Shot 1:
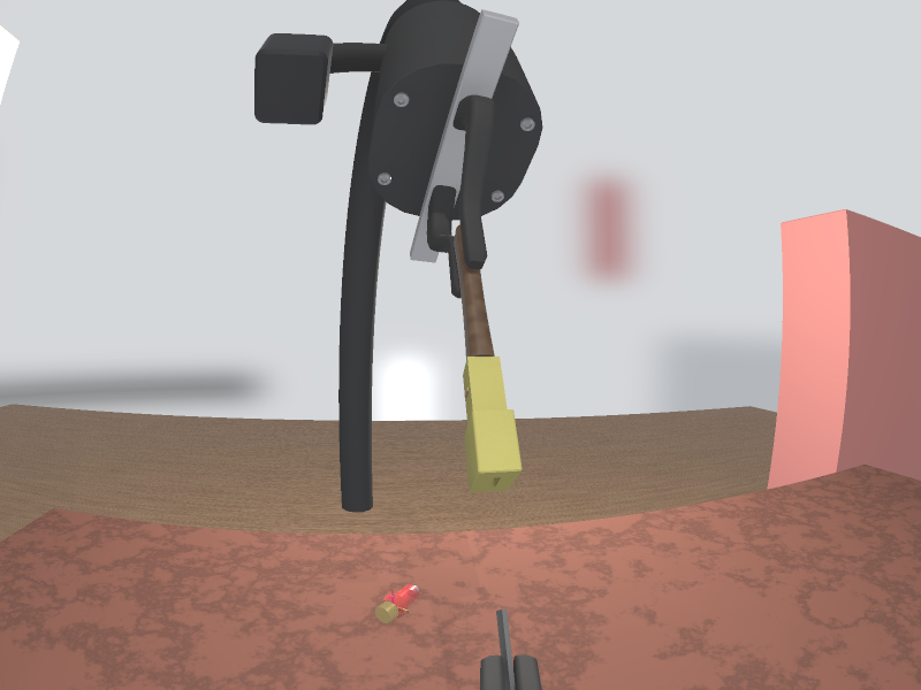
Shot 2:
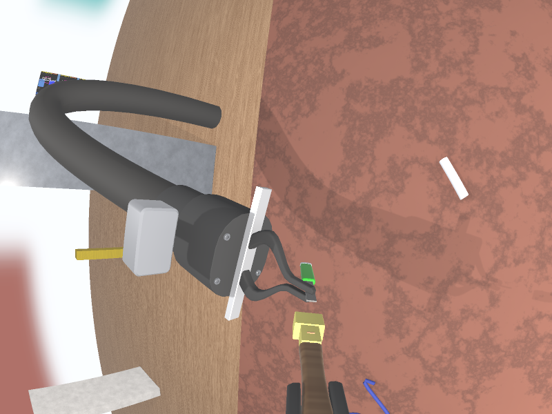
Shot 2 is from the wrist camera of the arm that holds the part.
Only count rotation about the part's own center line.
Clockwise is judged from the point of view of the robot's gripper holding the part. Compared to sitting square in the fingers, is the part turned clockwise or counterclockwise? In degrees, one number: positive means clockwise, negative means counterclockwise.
8
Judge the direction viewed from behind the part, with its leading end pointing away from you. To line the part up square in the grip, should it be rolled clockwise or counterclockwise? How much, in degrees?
8° counterclockwise
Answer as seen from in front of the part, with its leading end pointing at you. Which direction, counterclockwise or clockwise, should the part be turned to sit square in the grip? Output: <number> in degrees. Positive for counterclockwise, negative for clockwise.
-8
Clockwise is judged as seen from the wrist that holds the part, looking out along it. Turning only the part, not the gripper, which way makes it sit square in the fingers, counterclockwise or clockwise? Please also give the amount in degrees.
8° counterclockwise
